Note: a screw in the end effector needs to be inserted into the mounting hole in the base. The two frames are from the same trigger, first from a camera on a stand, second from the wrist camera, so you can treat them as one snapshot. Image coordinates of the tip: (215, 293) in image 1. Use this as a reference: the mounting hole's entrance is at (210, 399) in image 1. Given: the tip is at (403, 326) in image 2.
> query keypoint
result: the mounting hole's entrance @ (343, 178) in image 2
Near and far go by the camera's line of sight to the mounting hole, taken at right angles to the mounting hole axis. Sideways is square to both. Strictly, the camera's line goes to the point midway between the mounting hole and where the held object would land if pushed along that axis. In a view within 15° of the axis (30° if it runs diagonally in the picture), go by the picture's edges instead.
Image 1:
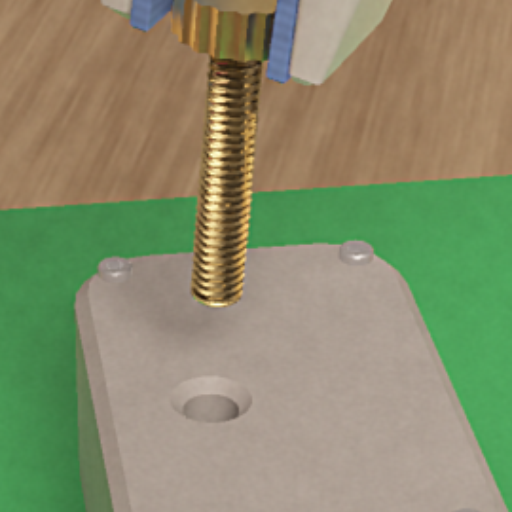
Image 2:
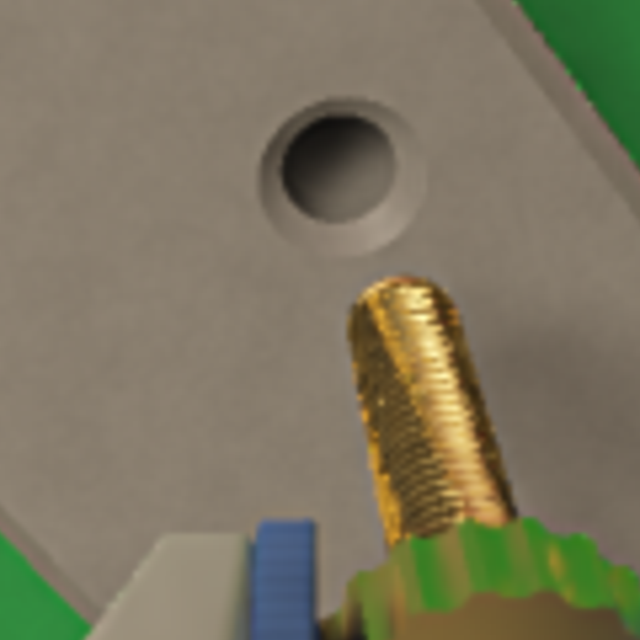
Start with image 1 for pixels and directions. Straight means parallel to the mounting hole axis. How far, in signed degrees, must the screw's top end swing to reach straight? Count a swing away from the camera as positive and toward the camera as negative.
+2°
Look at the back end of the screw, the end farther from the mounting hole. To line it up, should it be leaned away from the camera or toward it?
Away
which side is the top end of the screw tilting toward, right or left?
right
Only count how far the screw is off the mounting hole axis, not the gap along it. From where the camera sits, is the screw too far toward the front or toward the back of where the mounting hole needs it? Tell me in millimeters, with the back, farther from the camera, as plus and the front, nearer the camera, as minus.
+4 mm
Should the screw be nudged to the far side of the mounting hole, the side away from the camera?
No
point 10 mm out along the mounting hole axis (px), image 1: (211, 323)
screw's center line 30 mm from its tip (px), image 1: (236, 58)
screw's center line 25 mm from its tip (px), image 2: (462, 570)
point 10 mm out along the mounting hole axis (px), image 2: (374, 250)
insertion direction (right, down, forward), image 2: [-0.19, -0.44, 0.88]
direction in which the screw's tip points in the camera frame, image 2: [-0.11, -0.44, 0.89]
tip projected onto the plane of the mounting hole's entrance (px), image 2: (365, 238)
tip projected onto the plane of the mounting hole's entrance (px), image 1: (215, 380)
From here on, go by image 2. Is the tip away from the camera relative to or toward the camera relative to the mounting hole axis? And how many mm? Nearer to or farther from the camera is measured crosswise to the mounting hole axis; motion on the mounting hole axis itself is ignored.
away, 4 mm
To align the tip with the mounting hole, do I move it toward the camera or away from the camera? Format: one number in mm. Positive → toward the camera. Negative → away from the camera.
4
